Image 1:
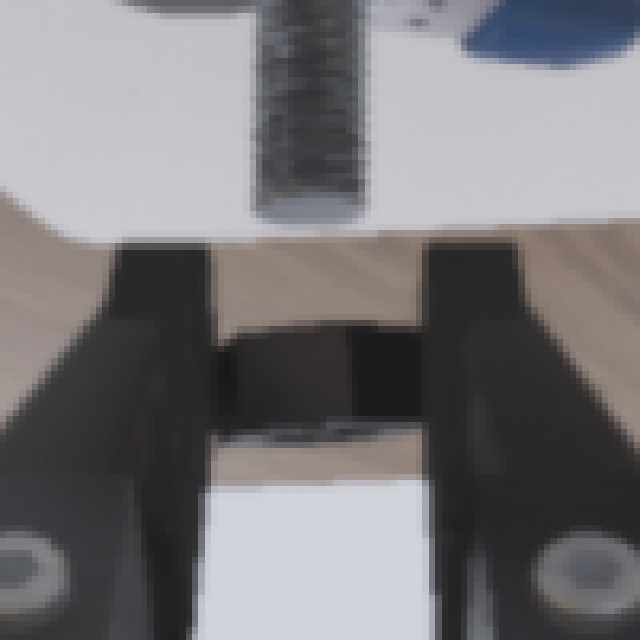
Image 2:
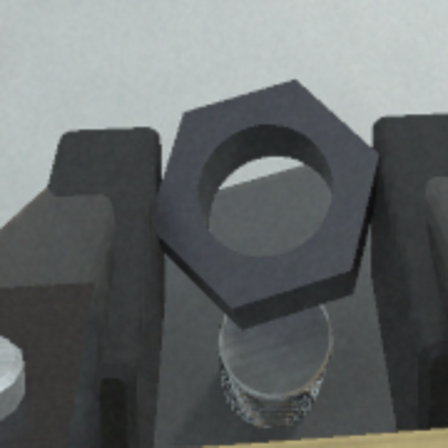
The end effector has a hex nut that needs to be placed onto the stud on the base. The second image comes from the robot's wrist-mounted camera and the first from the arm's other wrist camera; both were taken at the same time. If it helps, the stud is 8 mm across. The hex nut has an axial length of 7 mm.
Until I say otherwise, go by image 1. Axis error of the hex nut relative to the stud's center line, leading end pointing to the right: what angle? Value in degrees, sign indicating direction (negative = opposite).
-5

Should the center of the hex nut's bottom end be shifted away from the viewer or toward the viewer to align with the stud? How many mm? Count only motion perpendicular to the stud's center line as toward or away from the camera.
Toward, 7 mm

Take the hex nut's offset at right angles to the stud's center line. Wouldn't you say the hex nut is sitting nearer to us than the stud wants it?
No

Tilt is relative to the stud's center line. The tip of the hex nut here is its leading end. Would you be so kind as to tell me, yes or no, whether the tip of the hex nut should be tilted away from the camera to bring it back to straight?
Yes

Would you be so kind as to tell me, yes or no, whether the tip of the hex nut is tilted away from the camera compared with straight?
No
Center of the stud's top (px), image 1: (309, 213)
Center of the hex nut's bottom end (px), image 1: (313, 337)
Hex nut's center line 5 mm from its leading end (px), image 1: (319, 410)
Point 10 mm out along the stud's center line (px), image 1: (309, 365)
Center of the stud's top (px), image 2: (276, 338)
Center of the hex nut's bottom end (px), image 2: (272, 218)
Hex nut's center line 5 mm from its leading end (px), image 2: (267, 197)
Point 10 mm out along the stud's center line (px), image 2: (278, 314)
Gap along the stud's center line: 7 mm
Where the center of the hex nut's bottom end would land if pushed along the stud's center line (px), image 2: (271, 239)
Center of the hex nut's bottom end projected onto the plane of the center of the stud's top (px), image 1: (314, 240)

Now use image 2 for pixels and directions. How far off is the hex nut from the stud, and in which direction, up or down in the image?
7 mm up
